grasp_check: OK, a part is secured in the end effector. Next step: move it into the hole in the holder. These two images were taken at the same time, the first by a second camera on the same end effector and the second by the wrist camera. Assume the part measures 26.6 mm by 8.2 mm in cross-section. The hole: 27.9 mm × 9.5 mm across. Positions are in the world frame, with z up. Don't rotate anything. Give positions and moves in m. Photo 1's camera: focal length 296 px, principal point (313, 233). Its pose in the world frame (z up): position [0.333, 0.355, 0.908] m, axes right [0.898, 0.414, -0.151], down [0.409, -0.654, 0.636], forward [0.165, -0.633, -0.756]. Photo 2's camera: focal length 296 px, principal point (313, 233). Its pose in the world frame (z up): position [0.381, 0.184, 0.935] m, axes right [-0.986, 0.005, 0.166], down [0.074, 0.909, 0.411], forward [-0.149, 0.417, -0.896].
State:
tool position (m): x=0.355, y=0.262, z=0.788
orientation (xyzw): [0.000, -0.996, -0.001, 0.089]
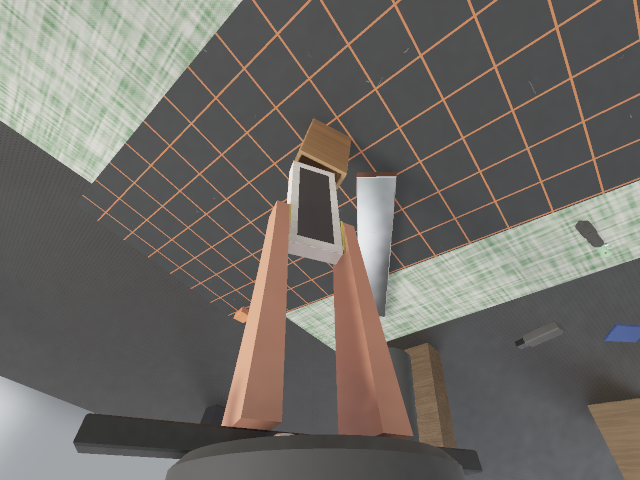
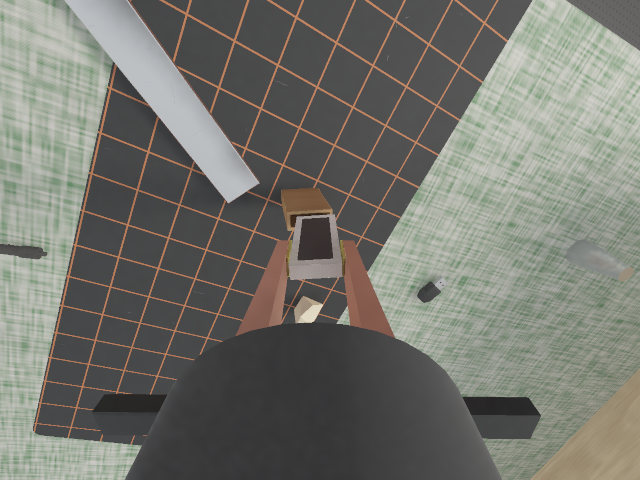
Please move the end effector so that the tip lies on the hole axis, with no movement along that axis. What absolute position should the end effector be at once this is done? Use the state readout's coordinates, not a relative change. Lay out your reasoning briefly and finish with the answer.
Now at x=0.355, y=0.262, z=0.788
Move by x=0.004, y=0.001, z=0.000
x: 0.355 + 0.004 = 0.359
y: 0.262 + 0.001 = 0.263
z: 0.788 + 0.000 = 0.788
So: x=0.359, y=0.263, z=0.788
